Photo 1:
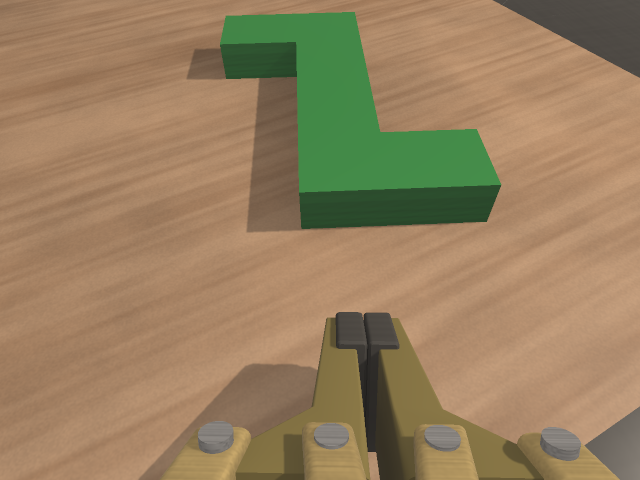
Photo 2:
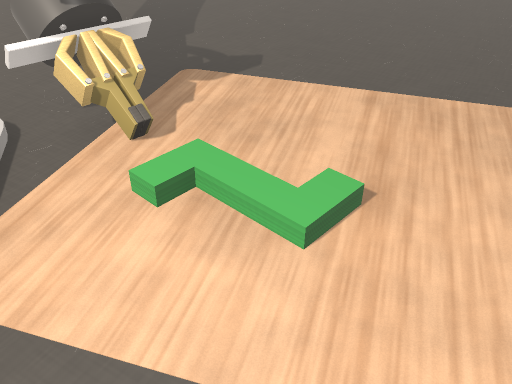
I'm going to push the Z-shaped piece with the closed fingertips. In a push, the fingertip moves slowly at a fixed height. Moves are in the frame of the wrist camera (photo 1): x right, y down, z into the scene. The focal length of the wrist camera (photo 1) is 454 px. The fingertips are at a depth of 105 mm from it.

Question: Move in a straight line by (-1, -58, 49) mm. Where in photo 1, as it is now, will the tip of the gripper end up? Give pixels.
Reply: (345, 152)

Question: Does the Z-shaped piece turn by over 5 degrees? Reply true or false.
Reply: false

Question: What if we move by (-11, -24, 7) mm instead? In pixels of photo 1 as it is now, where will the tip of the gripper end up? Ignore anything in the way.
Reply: (315, 255)
